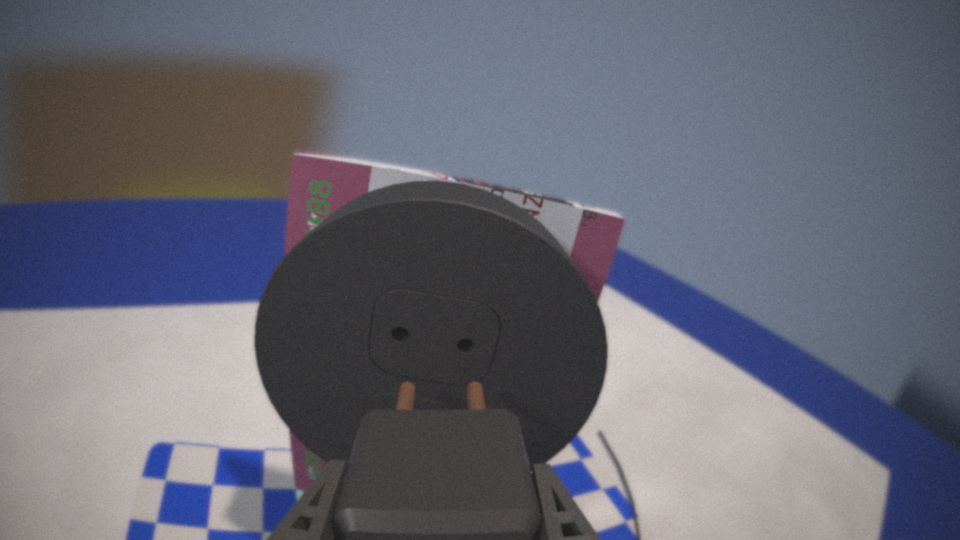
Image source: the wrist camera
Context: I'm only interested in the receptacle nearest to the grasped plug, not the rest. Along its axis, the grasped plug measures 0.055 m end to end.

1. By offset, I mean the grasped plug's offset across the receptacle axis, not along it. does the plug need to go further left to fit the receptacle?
yes

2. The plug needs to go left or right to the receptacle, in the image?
Left

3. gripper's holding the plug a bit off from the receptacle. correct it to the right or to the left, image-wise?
to the left

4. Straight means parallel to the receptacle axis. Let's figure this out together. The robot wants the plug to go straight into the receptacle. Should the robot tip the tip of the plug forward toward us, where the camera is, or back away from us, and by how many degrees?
Forward toward us, 5.2 degrees.

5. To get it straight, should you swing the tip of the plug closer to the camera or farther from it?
closer

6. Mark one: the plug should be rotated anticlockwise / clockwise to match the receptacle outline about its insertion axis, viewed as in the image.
clockwise

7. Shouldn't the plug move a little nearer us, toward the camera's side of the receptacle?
Yes

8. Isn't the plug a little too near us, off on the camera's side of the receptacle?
No

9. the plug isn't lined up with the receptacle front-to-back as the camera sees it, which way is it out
back, away from the camera
